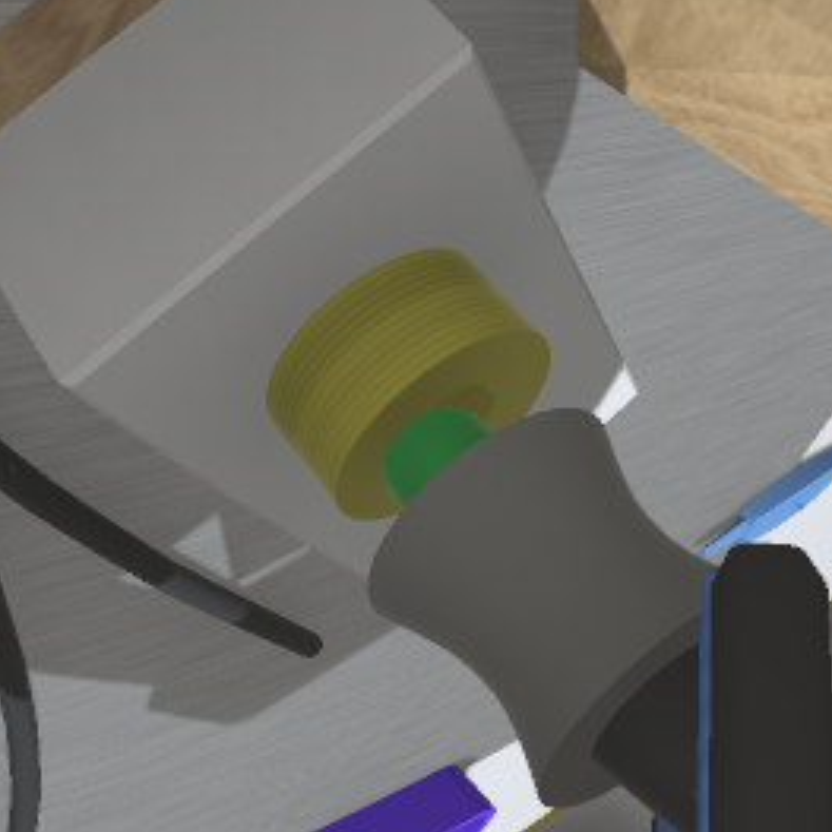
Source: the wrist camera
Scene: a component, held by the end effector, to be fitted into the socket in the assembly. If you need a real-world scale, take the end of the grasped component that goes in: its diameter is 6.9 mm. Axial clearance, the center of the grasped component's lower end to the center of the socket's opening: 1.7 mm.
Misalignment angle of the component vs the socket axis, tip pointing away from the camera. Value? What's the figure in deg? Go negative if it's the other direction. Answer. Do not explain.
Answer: 6
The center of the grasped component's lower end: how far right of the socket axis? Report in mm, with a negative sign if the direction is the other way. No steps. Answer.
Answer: -2
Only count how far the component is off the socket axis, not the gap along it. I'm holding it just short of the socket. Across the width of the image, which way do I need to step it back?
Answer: To the right.
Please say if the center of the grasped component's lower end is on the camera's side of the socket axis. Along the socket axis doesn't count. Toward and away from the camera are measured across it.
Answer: yes
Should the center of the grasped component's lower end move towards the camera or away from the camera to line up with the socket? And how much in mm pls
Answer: away, 4 mm
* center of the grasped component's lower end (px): (424, 444)
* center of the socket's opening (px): (446, 429)
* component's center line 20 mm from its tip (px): (649, 685)
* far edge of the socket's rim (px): (461, 447)
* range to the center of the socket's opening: 9.2 cm
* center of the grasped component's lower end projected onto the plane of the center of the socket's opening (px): (407, 425)
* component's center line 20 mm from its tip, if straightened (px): (653, 695)
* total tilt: 6°
